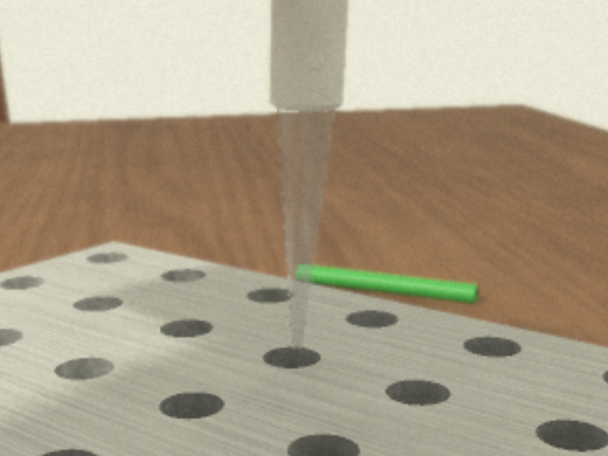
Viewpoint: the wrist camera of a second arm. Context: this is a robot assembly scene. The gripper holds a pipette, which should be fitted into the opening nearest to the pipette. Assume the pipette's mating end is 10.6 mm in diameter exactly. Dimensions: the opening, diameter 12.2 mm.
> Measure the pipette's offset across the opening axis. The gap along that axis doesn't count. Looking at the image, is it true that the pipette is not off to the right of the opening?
No
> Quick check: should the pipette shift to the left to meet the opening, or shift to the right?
It should shift to the left.
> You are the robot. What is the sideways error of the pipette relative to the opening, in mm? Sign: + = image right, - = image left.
+1 mm
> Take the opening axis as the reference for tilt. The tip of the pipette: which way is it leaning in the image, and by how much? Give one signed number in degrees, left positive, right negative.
2°
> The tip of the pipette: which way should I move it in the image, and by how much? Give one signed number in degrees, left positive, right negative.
-2°
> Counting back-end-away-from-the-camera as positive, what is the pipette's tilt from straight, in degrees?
2 degrees
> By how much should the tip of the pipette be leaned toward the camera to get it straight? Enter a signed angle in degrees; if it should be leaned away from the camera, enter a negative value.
-2°
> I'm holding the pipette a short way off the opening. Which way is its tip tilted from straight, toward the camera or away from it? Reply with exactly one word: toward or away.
toward
